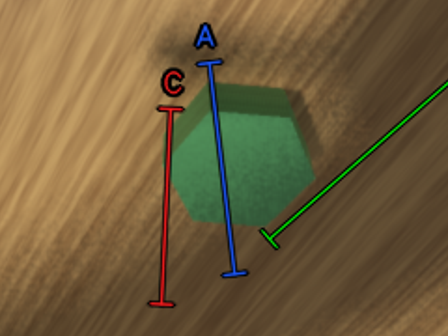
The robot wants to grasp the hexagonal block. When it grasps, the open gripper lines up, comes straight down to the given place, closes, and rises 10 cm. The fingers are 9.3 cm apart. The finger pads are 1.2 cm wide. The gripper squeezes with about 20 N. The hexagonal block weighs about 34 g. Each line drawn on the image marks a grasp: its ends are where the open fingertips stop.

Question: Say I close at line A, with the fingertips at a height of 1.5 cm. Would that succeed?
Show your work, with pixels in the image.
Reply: Open fingertips: (209, 63) and (234, 274)
Way in: clear.
The fingers overlap it by 0.5 cm from their tips.
Width at the pads: 4.8 cm
Once gripped, the pads press on it about 5° from head-on.
Weight: about 34 g
Center of mass: (237, 156), 0.6 cm horizontally from the middle of where it's gripped
The pads can hold that.
Answer: Yes
